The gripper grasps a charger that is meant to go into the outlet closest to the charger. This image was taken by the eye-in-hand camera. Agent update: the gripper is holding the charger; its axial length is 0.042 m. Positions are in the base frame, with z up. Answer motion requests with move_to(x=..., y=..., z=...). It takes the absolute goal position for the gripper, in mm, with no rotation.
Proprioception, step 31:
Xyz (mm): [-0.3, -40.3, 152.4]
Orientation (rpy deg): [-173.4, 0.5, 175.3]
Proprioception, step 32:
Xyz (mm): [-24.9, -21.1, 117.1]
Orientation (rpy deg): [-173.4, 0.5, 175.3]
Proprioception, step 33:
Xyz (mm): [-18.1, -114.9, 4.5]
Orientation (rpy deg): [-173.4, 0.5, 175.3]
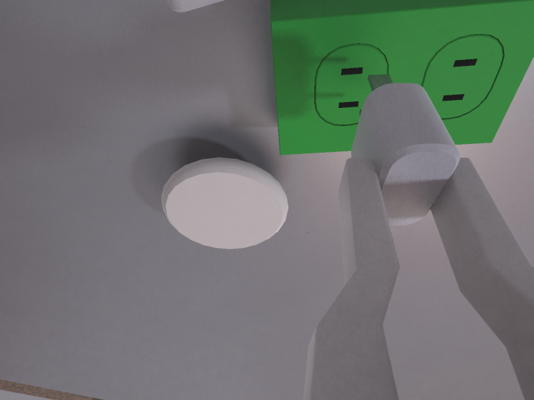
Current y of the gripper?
-114.9 mm

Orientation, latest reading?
[-173.4, 0.5, 175.3]

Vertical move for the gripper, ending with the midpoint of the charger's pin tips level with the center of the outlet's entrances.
move_to(x=-18.1, y=-114.9, z=-5.6)
